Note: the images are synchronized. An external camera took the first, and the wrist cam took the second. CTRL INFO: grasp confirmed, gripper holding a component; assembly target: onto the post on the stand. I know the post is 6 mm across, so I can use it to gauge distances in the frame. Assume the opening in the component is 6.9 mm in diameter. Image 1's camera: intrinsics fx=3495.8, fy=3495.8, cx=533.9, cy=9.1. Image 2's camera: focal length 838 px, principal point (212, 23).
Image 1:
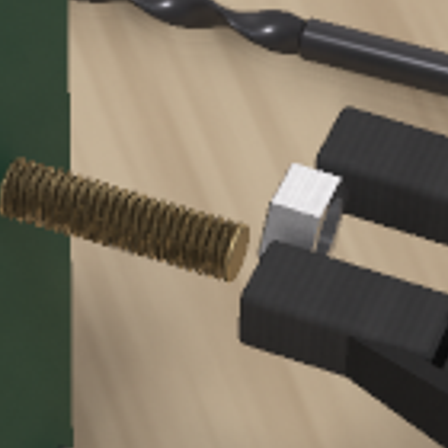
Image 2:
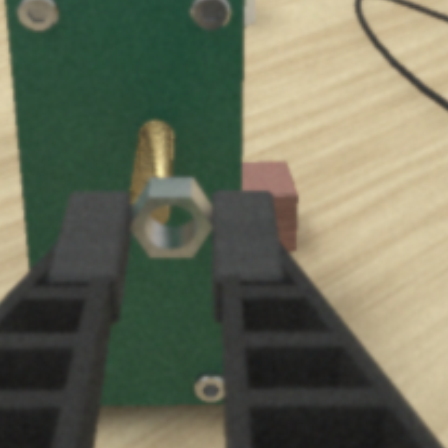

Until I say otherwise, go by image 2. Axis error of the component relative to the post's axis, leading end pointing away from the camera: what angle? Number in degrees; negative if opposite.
-1
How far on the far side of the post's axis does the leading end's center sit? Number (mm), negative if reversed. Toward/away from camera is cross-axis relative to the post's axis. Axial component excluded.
-2.9
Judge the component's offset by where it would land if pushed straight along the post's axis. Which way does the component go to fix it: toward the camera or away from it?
Away from the camera, 2.9 mm.
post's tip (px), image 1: (239, 253)
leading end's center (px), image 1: (277, 216)
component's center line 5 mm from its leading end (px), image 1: (326, 232)
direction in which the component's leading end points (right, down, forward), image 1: [-0.95, -0.28, 0.17]
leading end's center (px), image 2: (172, 206)
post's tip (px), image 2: (148, 213)
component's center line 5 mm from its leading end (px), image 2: (171, 227)
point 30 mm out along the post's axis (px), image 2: (133, 367)
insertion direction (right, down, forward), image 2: [-0.02, -0.34, 0.94]
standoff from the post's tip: 2.4 mm
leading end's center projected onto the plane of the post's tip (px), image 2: (172, 196)
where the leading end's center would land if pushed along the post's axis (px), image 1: (253, 210)
